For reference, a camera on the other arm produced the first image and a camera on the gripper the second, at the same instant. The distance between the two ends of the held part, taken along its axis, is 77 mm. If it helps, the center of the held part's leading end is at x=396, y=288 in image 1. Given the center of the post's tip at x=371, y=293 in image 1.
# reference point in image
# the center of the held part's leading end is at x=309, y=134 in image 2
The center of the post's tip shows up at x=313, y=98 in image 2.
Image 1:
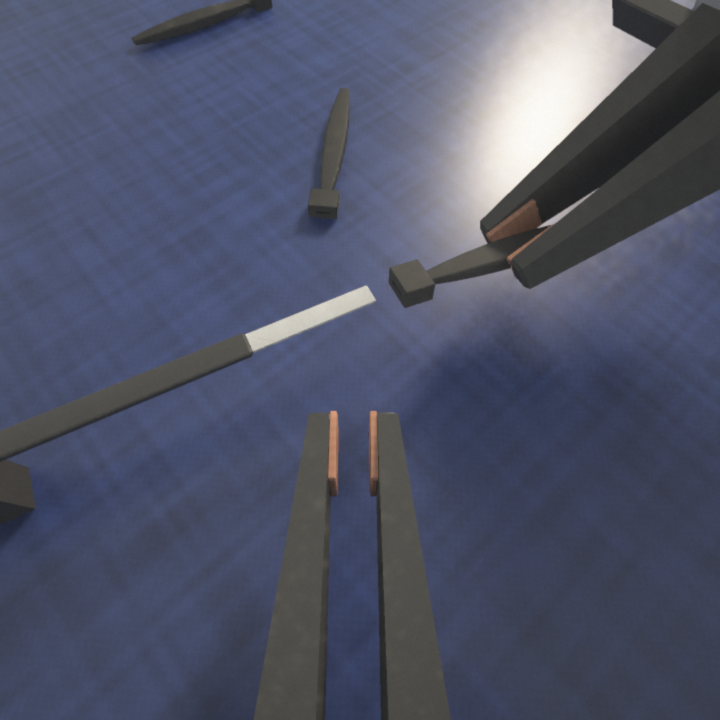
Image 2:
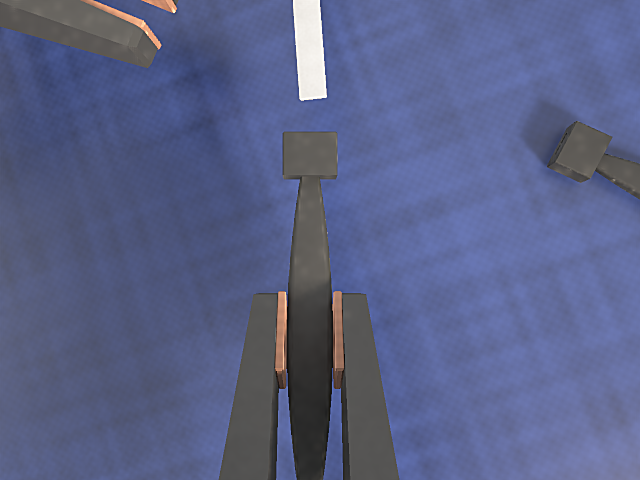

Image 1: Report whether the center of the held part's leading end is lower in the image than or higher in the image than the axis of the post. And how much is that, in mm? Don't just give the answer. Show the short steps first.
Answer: Leading end at x=396, y=288, post at x=371, y=293
Gap along the axis ≈ 7.6 mm
Pushed straight on, it lands at x=373, y=297
Its miss has a component of 4.6 px down in the image
Scale that way ≈ 3.53 px/mm
Offset = 4.6 / 3.53 = 1.3 mm
Final answer: lower, 1.3 mm

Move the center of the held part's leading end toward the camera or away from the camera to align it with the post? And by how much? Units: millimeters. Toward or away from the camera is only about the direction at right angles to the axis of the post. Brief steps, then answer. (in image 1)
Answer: Image 1: leading end at x=396, y=288, post at x=371, y=293
Image 2: leading end at x=309, y=134, post at x=313, y=98
Let g be the gap along the axis, d the offset away from image 1's camera, and s the offset downward in image 1
s ≈ 1.3 mm
In image 1 it looks 7.4 mm out along the axis: 0.96 g - 0.3 d = 7.4
In image 2 it looks -1.2 mm across the axis (right is positive): 0.6 d - 0.8 s = -1.2
Solving: g = 7.6 mm, d = -0.3 mm
Final answer: away, 0.3 mm

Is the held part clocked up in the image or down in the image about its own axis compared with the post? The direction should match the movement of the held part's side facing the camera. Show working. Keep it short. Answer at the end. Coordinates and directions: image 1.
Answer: Across its leading end, its midline runs from x=388, y=275 to x=405, y=301
Matched to the post, that would run from x=388, y=273 to x=405, y=303
So it's rolled about 9° up in the image
Final answer: up

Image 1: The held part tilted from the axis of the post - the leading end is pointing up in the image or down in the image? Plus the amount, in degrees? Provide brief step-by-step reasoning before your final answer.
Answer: Leading end at x=396, y=288
30 mm back along its center line: x=486, y=259
If it were straight, that would be at x=483, y=252
The difference has a component of 8.1 px down in the image
At about 3.32 px/mm, that's 8.1 / 3.32 = 2.4 mm
Its rear end leans asin(2.4 / 30) = 5° that way, so its leading end points up in the image
Final answer: up, 5°

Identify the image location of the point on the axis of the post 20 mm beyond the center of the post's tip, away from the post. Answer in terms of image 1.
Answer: x=431, y=268

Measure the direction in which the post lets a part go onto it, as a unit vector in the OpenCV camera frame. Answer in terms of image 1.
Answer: [-0.89, 0.40, -0.21]

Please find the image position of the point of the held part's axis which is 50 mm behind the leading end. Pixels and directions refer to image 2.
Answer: x=309, y=372

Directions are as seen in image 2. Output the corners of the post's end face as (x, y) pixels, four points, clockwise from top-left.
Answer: x=299, y=99, x=326, y=96, x=327, y=97, x=300, y=101

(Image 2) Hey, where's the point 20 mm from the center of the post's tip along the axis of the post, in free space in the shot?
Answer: x=319, y=191

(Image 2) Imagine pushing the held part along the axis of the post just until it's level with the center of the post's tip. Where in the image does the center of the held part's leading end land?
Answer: x=307, y=100

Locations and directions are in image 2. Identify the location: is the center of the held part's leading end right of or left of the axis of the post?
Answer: left

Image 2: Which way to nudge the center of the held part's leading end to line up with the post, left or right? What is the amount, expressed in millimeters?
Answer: right, 1.2 mm
